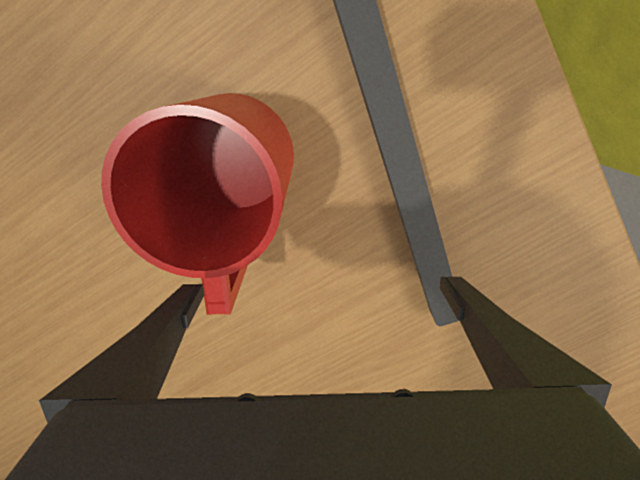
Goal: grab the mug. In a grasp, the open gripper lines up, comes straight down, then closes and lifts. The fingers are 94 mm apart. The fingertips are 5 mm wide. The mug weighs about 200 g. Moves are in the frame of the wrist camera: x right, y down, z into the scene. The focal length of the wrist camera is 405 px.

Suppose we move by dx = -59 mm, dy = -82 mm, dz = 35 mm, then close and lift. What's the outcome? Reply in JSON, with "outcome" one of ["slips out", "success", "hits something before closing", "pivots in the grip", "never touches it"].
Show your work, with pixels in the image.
Open fingertips: [103, 111] and [297, 106]
Their height above the table: 45 mm
Way in: clear.
The fingers overlap it by 49 mm from their tips.
They meet a corner or a slope.
That's too steep for friction to hold.
Answer: {"outcome": "slips out"}
